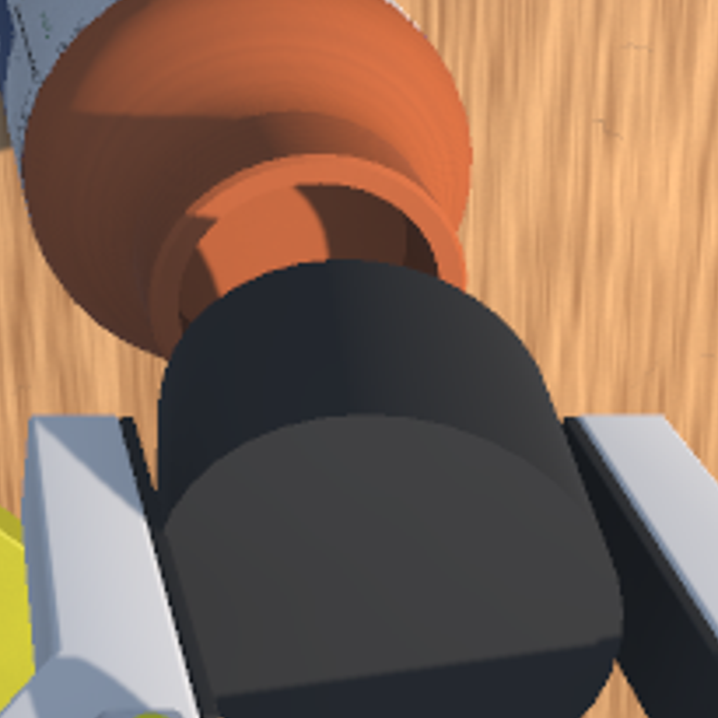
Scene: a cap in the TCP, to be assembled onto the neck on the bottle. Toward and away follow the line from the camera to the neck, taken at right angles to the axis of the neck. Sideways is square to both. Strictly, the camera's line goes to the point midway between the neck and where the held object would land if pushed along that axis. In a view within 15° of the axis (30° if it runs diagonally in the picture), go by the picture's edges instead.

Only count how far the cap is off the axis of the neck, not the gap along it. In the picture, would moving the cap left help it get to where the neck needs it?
No
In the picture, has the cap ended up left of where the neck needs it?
Yes
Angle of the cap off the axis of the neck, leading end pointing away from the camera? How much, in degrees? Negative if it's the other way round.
5.7
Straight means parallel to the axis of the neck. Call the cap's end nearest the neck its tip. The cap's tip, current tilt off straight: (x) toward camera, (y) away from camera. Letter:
y
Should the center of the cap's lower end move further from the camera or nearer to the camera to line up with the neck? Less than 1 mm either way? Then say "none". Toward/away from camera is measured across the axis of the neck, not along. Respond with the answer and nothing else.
nearer
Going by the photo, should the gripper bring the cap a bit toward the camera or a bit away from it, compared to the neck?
A bit toward the camera, 4.7 mm.
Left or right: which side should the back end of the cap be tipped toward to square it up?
Right
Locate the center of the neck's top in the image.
(308, 298)
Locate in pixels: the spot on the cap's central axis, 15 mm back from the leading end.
(364, 517)
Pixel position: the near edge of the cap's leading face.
(275, 268)
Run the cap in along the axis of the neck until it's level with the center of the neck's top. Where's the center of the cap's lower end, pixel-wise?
(307, 337)
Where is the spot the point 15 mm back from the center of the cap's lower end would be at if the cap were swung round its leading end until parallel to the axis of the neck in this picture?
(396, 520)
